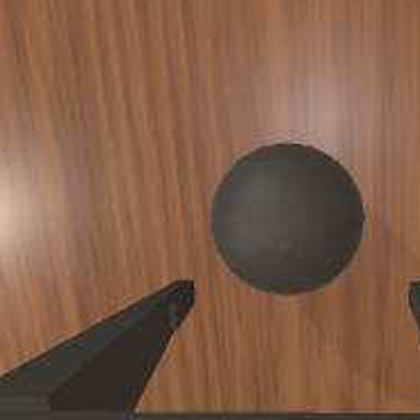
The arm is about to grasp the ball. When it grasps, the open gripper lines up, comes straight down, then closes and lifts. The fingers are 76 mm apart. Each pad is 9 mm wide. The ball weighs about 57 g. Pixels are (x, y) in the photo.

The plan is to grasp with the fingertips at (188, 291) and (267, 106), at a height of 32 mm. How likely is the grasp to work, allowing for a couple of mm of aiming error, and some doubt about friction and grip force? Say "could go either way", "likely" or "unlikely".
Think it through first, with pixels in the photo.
Way in: clear.
The fingers overlap it by 17 mm from their tips.
They meet a corner or a slope.
That's too steep for friction to hold.
Answer: unlikely
